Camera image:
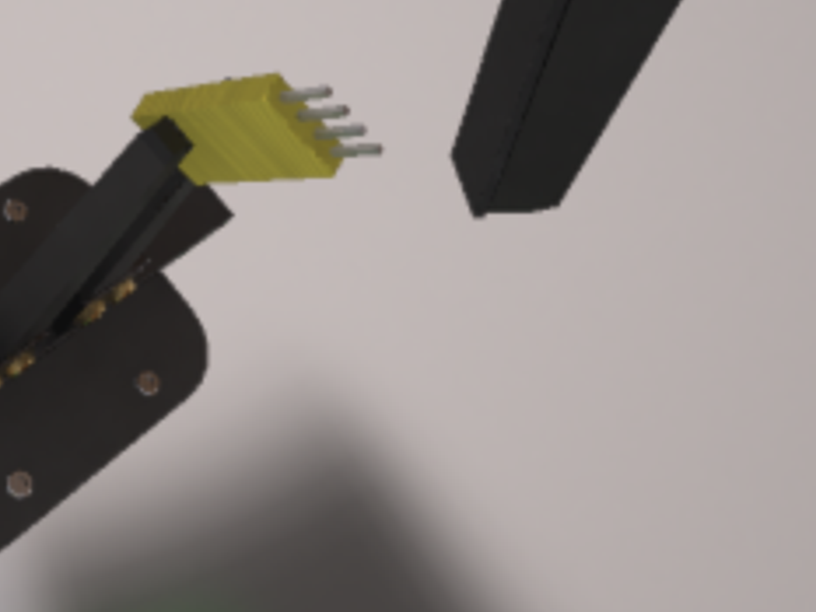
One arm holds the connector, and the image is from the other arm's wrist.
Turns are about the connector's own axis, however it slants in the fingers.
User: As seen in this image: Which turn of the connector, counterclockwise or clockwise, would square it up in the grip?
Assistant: Clockwise

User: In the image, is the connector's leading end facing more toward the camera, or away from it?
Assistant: Toward

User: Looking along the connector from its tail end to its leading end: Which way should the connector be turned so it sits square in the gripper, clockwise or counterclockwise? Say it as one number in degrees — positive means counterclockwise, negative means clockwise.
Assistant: 24.5

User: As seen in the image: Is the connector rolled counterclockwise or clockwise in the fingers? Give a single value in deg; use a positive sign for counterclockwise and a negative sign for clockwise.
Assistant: 24.5
